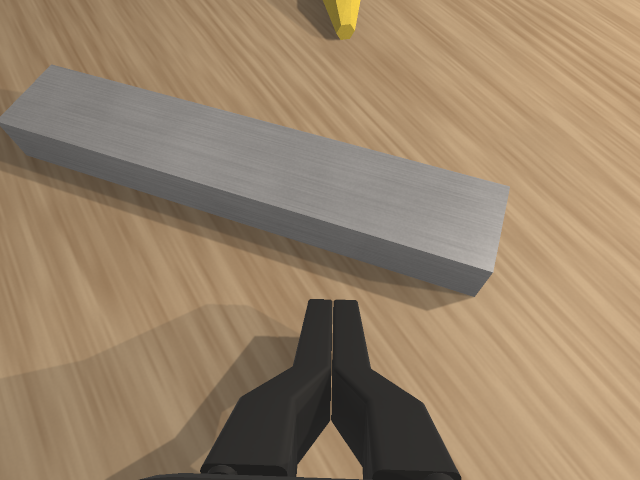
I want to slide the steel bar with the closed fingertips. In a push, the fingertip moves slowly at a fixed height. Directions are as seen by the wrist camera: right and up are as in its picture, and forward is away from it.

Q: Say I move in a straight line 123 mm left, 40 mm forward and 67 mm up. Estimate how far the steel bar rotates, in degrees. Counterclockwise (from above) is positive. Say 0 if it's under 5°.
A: 0

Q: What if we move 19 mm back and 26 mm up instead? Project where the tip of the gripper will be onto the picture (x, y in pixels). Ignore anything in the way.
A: (334, 239)
